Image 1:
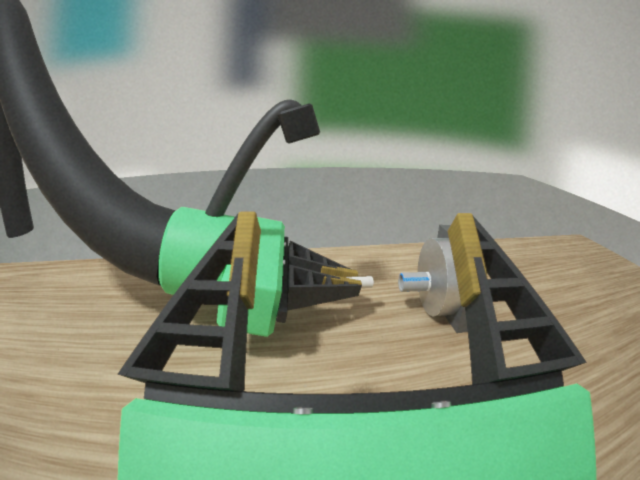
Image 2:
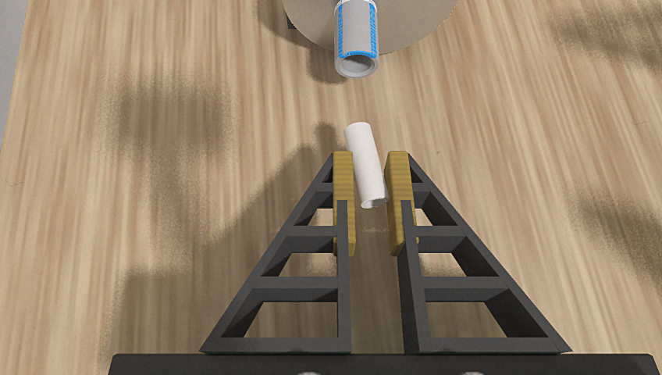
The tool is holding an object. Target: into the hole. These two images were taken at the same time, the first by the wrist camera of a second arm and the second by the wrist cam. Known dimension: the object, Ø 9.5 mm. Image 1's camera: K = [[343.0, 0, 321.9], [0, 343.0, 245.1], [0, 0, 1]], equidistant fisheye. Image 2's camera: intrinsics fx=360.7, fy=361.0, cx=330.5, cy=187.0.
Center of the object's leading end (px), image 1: (370, 282)
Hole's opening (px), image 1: (400, 282)
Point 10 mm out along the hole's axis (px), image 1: (389, 282)
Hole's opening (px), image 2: (356, 66)
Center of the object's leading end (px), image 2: (356, 129)
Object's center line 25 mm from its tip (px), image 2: (373, 196)
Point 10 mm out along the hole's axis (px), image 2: (357, 90)
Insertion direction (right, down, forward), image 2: [0.00, -0.95, 0.30]
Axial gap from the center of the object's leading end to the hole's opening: 26 mm
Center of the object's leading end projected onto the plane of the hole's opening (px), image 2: (355, 64)
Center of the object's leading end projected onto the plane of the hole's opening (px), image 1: (400, 281)

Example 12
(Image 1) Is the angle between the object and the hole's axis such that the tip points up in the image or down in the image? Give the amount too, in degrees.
Up, 1 deg

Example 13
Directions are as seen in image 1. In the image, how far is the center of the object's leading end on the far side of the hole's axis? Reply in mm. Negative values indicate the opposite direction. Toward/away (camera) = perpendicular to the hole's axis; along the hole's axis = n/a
0

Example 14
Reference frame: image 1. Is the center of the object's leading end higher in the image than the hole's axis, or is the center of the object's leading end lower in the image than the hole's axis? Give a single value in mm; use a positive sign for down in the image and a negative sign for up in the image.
-1

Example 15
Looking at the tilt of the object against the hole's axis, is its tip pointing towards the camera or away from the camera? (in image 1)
Away

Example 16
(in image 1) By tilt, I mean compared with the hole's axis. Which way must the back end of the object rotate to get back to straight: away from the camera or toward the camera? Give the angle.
Away from the camera, 12°
